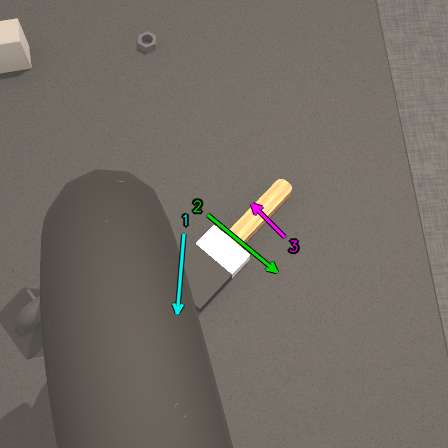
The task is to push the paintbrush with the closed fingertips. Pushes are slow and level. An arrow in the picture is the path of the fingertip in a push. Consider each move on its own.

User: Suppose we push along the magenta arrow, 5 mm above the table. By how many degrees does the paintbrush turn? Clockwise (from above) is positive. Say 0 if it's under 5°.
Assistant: -19

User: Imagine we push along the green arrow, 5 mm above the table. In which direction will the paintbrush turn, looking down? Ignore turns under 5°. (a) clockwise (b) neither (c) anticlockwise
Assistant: a
